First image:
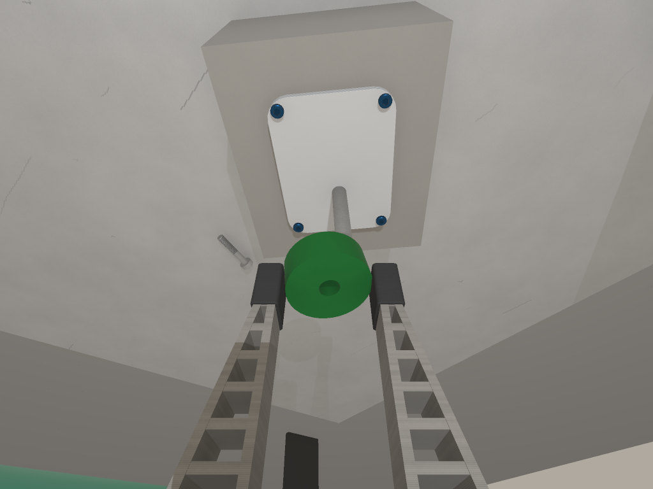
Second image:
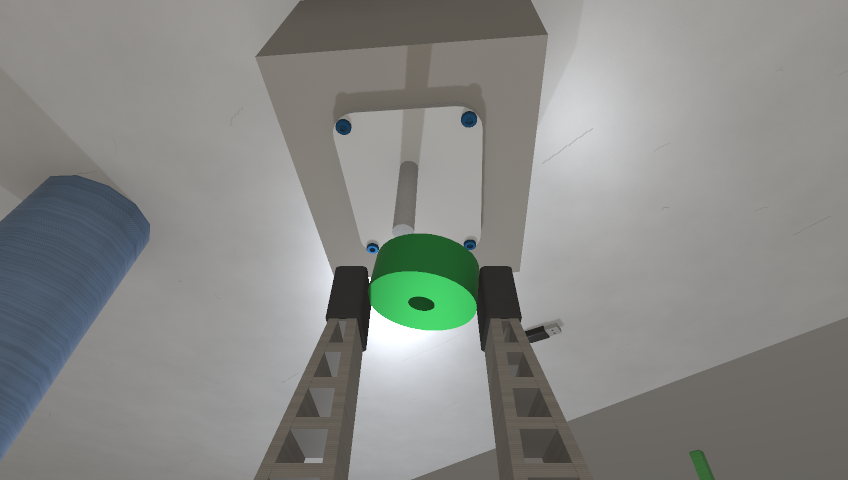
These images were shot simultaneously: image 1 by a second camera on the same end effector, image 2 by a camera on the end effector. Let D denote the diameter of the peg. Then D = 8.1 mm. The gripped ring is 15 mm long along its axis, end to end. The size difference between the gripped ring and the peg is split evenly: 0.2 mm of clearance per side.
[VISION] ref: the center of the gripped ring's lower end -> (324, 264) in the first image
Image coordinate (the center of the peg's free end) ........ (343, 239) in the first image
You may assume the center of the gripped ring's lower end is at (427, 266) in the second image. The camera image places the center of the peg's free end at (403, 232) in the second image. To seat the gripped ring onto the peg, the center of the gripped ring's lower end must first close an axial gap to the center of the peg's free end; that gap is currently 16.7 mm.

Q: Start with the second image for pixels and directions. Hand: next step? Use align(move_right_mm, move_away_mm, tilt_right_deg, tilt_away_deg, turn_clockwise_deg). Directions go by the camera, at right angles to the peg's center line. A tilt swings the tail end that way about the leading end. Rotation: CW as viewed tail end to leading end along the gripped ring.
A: align(-9.4, 0.6, 6, -6, 0)
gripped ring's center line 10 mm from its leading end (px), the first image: (327, 280)
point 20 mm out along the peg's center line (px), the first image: (346, 269)
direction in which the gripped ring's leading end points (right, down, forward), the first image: [-0.14, -0.59, 0.80]
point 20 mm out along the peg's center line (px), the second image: (399, 273)
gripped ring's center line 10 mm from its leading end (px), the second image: (423, 291)
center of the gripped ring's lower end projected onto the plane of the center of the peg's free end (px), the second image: (428, 232)
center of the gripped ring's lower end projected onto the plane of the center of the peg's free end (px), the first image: (323, 239)
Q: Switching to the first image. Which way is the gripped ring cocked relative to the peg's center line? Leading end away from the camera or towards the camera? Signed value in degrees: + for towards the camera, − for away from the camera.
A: -5
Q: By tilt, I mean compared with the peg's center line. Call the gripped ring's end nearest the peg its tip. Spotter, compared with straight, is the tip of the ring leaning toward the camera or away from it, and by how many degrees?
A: Away from the camera, 5°
